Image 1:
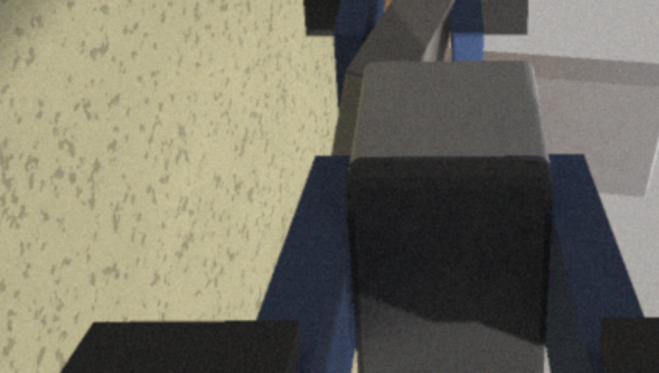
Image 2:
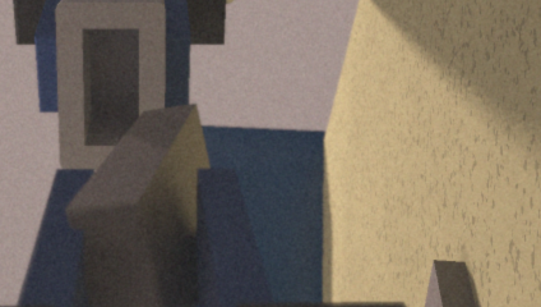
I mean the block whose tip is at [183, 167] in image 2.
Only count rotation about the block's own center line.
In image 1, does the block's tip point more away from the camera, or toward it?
Toward
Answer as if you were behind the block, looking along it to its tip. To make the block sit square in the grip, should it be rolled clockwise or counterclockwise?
Clockwise
